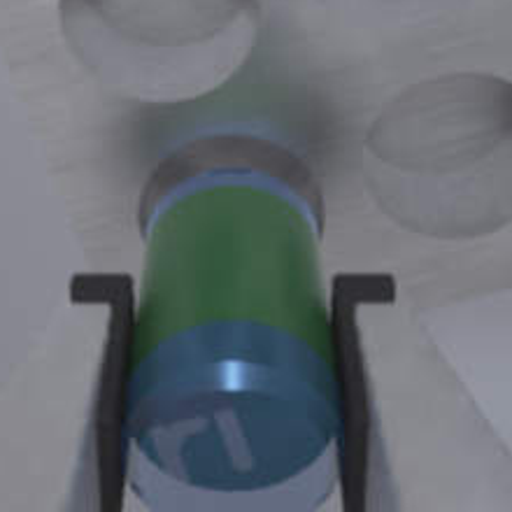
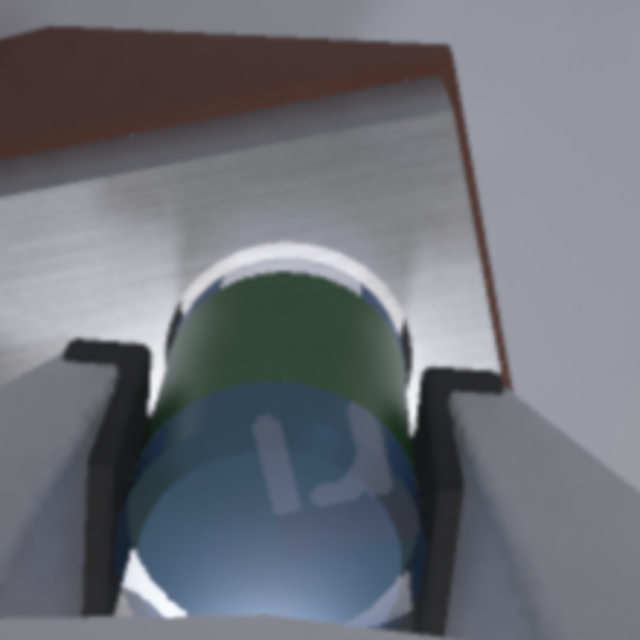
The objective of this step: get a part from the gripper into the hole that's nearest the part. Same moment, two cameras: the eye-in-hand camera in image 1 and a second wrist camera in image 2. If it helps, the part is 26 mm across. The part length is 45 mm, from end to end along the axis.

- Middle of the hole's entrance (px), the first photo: (231, 217)
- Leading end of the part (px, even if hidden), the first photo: (232, 235)
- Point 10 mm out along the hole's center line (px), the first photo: (231, 256)
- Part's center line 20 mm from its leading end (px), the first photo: (232, 322)
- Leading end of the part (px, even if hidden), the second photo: (289, 359)
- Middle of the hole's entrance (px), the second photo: (289, 361)
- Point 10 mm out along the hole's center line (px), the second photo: (286, 396)
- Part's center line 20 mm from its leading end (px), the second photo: (282, 436)
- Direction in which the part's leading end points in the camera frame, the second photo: [-0.07, -0.34, 0.94]
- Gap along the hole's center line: 2.8 mm
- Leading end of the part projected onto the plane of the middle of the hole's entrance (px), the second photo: (289, 350)
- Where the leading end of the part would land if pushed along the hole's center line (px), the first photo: (232, 224)
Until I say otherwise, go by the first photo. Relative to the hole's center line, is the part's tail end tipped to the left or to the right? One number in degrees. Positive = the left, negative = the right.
0
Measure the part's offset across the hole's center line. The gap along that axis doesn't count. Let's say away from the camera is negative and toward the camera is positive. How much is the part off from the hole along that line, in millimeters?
-1.4 mm
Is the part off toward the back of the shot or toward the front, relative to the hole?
Toward the back
